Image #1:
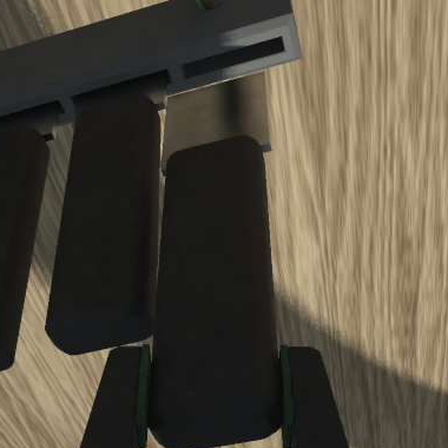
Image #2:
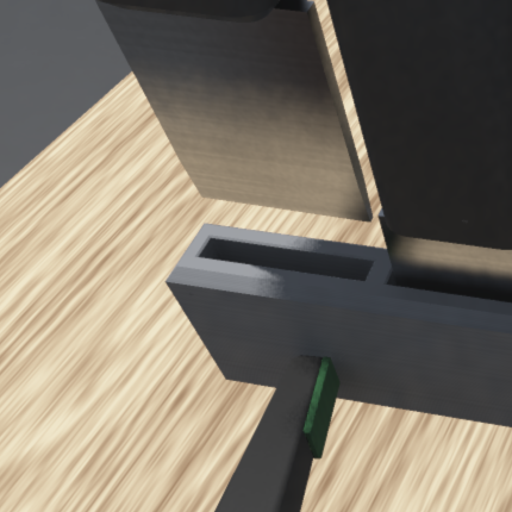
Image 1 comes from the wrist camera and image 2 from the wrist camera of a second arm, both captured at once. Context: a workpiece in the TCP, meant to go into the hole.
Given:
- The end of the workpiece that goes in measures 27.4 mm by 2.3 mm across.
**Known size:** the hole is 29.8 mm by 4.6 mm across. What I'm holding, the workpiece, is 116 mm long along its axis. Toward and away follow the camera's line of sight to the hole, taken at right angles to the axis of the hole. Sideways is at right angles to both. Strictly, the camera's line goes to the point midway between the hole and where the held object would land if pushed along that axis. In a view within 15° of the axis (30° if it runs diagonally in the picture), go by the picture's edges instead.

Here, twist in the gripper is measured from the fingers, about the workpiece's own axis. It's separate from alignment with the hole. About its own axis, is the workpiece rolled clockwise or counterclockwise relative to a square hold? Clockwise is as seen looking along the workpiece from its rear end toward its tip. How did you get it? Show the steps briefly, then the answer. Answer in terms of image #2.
Across its tip, its midline runs from [203, 194] to [372, 219]
Square in the fingers, that would run from [217, 177] to [359, 238]
So it's rolled about 16° counterclockwise
Answer: counterclockwise
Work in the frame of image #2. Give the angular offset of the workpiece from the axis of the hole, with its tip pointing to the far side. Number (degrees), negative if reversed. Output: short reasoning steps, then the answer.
If it were straight, the workpiece would be seen about 50° from end-on
It's seen about 47° from end-on
Its rear end leans 50 - 47 = 3° to the near side, so its tip points to the far side
Answer: 3
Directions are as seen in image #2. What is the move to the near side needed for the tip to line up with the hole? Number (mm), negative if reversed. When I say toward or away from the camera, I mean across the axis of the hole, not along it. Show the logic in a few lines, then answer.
Image #2: tip at [286, 207], hole at [285, 257]
Image #1: tip at [216, 85], hole at [231, 58]
Let g be the gap along the axis, d the offset away from image #2's camera, and s the offset to the right in image #2
s ≈ 3.2 mm
In image #2 it looks 7.0 mm out along the axis: 0.73 g + 0.68 d - 0.01 s = 7.0
In image #1 it looks -4.9 mm across the axis (right is positive): 0.75 d - 0.66 s = -4.9
Solving: g = 13.1 mm, d = -3.7 mm
Answer: -3.7
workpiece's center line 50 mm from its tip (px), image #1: [215, 198]
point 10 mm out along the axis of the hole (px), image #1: [233, 78]
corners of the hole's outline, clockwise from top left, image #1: [179, 66], [281, 36], [285, 51], [184, 80]
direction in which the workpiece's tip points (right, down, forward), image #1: [0.00, -0.73, 0.68]
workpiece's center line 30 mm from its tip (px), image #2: [215, 32]
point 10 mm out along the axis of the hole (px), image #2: [266, 213]
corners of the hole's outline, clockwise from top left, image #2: [209, 236], [374, 259], [364, 280], [197, 255]
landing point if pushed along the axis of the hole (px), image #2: [309, 265]
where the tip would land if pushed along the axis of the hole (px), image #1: [214, 60]
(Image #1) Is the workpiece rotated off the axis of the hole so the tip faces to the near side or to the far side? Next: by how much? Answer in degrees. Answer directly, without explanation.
far side, 2°
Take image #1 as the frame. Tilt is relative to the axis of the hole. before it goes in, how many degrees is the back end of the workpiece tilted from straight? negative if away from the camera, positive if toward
+2°
